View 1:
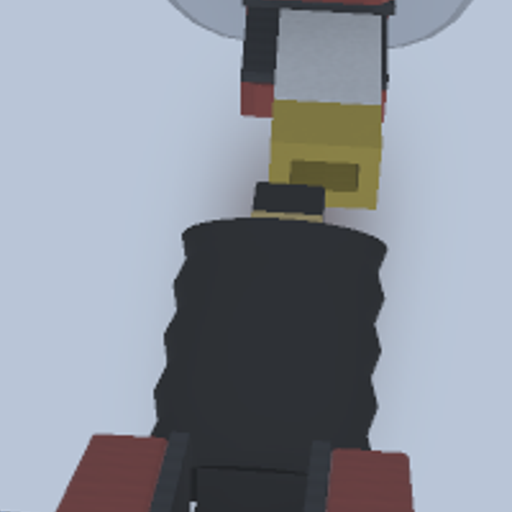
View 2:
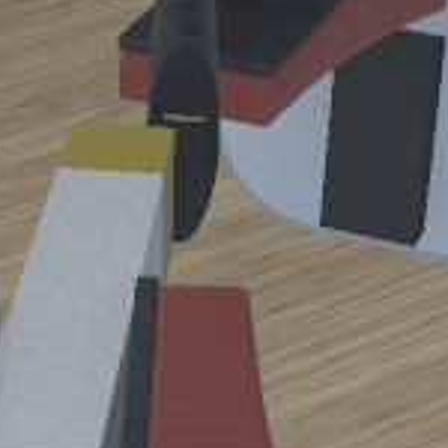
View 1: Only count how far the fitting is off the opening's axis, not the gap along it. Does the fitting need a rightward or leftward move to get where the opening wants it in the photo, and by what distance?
Rightward, 3.0 mm

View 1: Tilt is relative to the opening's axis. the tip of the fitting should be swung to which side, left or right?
left

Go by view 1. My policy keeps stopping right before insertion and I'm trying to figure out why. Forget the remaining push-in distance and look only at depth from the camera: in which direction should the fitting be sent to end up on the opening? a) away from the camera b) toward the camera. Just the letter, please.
a

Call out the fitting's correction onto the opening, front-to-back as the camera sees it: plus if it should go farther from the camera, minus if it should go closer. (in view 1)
+3.7 mm

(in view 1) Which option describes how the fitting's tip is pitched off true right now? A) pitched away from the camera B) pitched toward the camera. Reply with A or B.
B

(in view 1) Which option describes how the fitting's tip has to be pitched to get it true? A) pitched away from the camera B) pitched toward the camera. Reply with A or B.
A
